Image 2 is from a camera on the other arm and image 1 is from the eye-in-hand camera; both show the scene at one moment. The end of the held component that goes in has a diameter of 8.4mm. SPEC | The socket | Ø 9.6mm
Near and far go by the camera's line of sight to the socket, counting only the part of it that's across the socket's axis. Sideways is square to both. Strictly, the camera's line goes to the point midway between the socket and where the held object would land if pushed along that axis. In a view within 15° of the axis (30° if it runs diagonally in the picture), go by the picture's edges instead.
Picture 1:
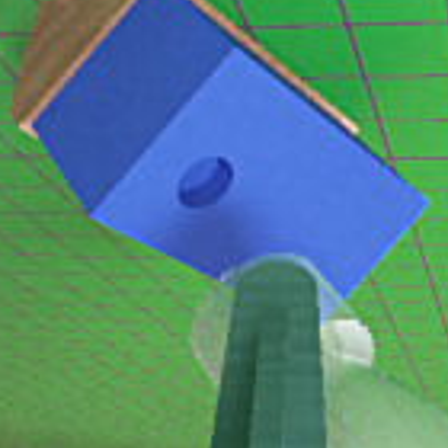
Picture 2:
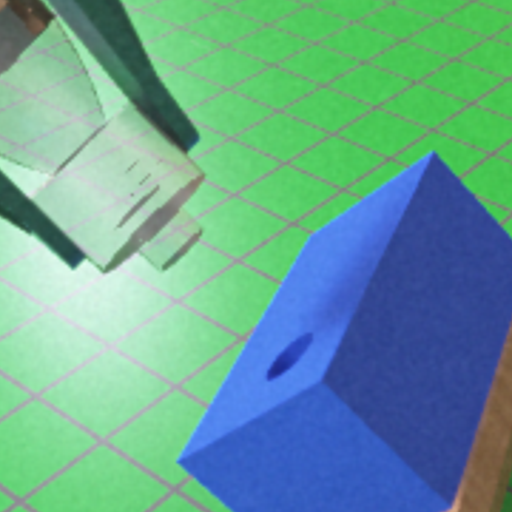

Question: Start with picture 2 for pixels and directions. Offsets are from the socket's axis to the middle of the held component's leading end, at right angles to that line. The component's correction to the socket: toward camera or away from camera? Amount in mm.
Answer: Away from camera, 6.5 mm.
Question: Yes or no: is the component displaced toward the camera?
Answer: Yes
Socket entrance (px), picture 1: [205, 182]
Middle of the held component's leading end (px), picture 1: [238, 286]
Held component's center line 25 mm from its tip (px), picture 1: [337, 419]
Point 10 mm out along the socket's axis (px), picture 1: [236, 219]
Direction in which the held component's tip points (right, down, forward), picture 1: [-0.52, -0.51, 0.68]
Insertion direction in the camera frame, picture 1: [-0.53, -0.50, 0.68]
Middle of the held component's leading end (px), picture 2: [182, 250]
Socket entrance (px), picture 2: [289, 356]
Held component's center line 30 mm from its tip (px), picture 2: [11, 81]
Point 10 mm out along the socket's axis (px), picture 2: [241, 309]
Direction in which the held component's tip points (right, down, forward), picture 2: [0.66, 0.68, 0.32]
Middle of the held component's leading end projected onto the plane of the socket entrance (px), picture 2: [299, 364]
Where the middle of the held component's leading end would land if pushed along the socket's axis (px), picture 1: [166, 193]
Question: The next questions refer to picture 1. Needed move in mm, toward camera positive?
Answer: -3.3 mm
